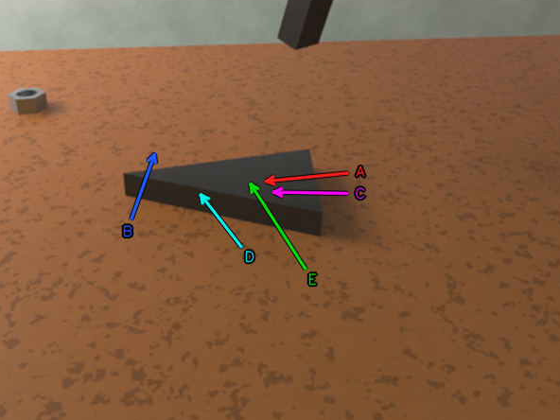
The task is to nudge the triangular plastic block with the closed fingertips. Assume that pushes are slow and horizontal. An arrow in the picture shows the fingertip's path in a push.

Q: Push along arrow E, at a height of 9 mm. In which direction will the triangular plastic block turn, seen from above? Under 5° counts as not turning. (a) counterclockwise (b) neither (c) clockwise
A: a
